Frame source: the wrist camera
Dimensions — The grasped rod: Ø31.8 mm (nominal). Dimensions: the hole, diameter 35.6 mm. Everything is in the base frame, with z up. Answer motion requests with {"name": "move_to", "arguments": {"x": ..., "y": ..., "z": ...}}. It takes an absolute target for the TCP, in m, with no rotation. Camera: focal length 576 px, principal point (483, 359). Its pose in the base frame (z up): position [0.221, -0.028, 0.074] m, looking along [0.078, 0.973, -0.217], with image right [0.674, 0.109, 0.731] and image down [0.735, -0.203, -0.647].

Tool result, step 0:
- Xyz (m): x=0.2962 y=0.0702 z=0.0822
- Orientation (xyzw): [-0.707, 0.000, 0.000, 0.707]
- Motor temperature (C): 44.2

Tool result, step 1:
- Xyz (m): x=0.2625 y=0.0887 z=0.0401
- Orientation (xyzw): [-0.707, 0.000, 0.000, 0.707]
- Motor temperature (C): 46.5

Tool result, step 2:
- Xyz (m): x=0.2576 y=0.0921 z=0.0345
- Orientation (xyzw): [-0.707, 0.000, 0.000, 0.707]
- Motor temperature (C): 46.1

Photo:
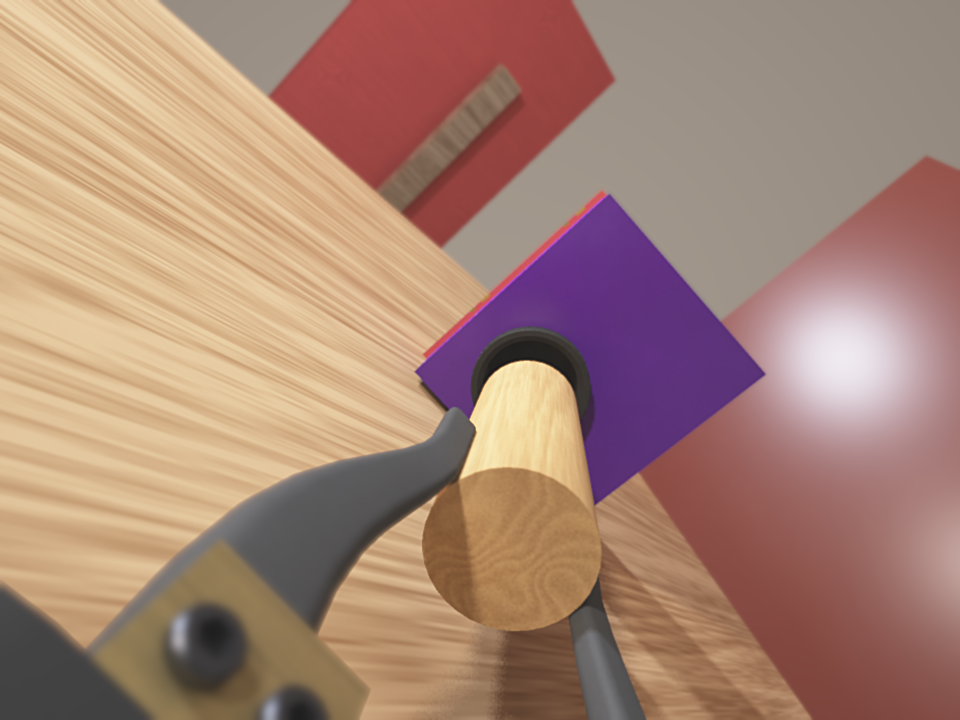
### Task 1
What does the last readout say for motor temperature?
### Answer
46.1 C
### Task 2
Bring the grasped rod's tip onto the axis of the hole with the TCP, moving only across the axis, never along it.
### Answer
{"name": "move_to", "arguments": {"x": 0.2576, "y": 0.0921, "z": 0.0345}}
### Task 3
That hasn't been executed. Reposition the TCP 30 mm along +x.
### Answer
{"name": "move_to", "arguments": {"x": 0.2876, "y": 0.0921, "z": 0.0345}}
